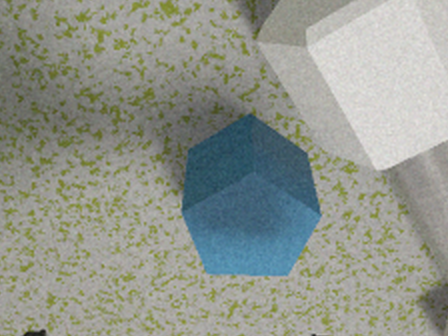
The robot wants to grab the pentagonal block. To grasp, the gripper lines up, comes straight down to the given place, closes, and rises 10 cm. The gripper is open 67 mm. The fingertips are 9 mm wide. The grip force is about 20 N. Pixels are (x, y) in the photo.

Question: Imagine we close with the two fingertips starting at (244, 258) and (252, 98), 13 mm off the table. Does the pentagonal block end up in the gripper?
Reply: Yes.
